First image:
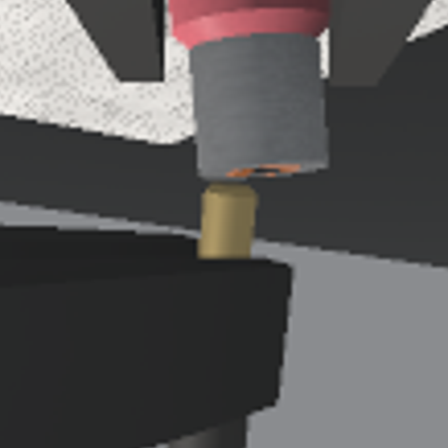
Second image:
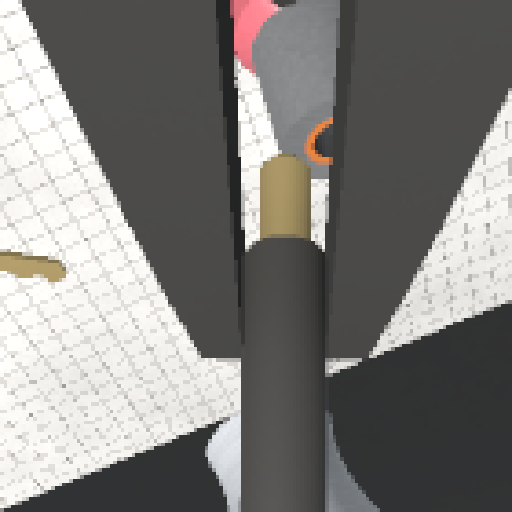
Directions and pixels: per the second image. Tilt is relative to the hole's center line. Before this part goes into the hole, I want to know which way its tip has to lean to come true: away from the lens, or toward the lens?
Toward the lens
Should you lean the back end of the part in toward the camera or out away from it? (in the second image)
away
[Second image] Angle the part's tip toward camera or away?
toward
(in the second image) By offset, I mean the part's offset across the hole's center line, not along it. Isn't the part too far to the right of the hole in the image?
No
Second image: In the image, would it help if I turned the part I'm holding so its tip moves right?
No
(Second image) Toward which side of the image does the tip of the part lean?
Right
